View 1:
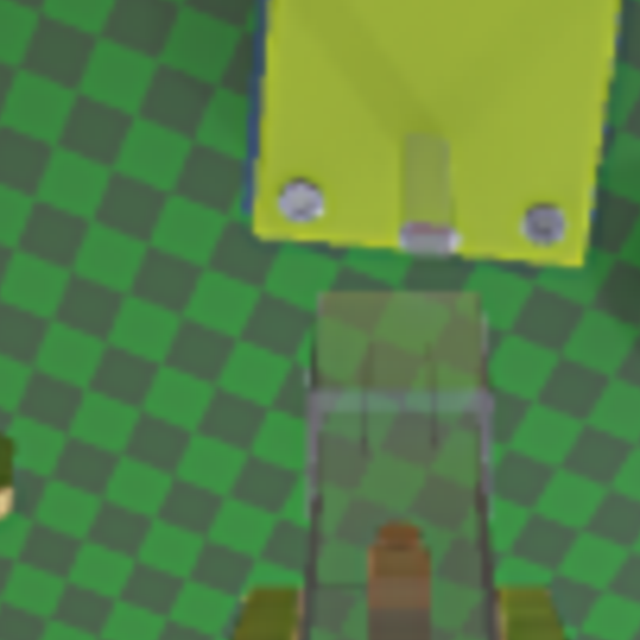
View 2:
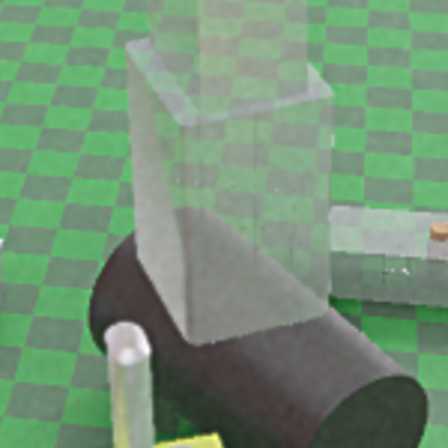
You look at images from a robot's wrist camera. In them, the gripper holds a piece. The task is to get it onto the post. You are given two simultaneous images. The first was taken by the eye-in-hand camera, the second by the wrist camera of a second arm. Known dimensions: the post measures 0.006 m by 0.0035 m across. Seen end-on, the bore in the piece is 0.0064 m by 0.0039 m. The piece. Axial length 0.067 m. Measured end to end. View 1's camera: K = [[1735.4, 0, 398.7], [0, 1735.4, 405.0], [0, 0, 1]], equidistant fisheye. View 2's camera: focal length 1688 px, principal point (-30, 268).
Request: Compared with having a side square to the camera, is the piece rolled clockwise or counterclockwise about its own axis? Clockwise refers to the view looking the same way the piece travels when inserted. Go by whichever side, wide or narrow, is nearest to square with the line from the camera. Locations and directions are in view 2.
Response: counterclockwise
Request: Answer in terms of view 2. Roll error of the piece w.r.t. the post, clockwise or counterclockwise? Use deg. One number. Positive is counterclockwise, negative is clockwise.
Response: 5.6
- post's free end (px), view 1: (428, 242)
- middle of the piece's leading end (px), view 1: (399, 352)
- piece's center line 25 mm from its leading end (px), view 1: (399, 472)
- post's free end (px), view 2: (126, 335)
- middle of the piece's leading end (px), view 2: (230, 283)
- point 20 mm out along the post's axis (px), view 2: (115, 157)
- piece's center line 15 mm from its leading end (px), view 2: (227, 145)
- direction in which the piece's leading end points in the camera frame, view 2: [0.11, 0.81, 0.57]
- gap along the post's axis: 5.5 mm
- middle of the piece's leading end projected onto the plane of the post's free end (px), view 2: (231, 331)
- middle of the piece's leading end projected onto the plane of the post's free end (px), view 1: (399, 329)
